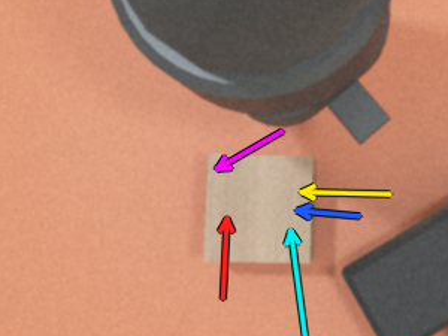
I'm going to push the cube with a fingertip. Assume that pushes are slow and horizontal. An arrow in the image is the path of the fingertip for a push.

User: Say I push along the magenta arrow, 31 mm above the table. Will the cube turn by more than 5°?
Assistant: Yes.
